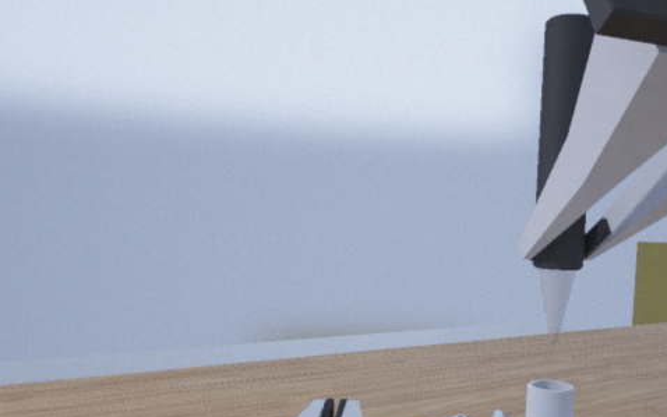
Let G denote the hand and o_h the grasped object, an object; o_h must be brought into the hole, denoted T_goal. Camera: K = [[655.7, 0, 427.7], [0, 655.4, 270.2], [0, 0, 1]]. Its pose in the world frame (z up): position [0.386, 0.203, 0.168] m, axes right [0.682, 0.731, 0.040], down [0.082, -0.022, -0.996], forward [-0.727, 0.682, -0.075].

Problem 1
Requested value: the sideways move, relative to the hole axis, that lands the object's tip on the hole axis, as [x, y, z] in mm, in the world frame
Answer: [0.0, 0.0, 0.0]

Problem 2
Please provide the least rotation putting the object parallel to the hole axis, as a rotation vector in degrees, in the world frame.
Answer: [0, 0, 0]

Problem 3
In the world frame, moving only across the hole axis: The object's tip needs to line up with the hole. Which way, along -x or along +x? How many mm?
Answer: 0 mm

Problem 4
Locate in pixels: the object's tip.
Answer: x=553, y=341

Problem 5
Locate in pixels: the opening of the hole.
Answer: x=551, y=385

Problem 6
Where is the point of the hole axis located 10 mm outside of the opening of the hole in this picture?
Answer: x=552, y=355

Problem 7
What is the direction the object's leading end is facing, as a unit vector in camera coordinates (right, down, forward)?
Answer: [-0.04, 1.00, 0.07]

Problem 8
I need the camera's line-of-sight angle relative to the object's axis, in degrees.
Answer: 80°

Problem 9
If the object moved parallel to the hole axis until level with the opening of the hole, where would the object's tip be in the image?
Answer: x=551, y=385
